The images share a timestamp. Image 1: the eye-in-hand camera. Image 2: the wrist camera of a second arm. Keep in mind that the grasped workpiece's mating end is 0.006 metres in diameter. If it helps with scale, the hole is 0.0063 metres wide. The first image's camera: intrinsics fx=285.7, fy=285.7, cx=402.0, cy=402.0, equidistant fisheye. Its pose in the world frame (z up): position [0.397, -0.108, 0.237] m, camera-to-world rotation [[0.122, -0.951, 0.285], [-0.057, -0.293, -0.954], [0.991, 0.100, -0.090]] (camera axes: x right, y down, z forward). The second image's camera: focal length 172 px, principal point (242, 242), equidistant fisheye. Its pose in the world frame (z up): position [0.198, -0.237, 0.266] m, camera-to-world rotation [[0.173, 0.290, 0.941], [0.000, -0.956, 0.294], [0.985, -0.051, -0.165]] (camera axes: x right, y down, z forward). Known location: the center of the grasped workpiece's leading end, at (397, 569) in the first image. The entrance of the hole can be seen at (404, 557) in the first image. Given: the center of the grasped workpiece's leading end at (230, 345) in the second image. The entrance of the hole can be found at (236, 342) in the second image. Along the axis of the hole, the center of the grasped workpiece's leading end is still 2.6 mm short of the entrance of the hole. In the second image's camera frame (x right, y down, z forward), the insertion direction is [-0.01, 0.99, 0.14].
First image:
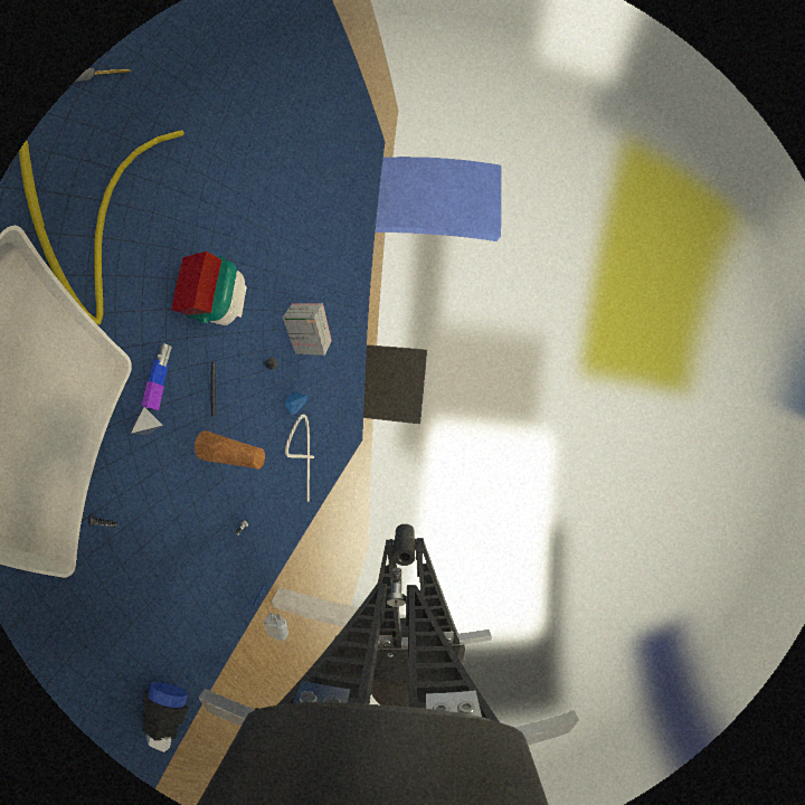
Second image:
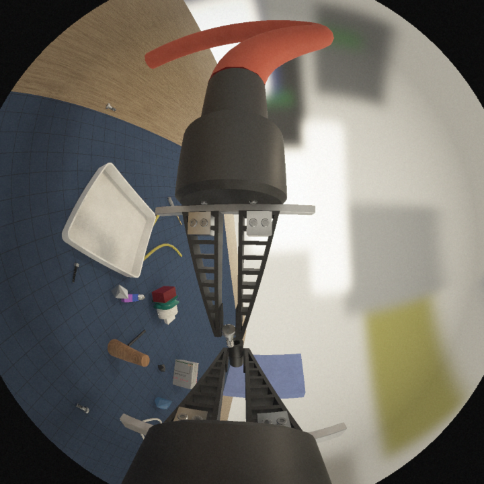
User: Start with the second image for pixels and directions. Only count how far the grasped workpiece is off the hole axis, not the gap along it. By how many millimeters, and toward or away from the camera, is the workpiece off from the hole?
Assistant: 7.1 mm toward the camera.
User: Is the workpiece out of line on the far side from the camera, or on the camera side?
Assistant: On the camera side, 7.1 mm.
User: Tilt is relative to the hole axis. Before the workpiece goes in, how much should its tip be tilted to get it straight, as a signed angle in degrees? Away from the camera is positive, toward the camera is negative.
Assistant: -15°
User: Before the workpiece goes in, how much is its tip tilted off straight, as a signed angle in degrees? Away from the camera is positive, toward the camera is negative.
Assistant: +15°
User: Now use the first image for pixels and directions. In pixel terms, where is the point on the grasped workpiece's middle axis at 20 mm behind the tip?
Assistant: (396, 597)
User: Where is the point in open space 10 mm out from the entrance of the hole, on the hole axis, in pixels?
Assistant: (404, 568)
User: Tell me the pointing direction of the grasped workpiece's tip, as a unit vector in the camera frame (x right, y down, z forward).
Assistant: [0.02, -0.40, 0.92]
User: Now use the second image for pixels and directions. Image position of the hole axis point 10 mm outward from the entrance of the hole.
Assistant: (235, 333)
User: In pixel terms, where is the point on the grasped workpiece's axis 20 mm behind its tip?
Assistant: (228, 332)
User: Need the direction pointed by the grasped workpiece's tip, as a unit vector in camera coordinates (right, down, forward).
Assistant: [0.01, 0.92, 0.40]
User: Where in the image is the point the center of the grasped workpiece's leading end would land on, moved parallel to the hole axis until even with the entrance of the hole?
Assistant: (230, 347)
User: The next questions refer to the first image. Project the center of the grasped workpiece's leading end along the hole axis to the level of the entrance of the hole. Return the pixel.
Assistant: (397, 566)
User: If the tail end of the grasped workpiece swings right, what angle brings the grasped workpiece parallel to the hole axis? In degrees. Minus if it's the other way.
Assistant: -1
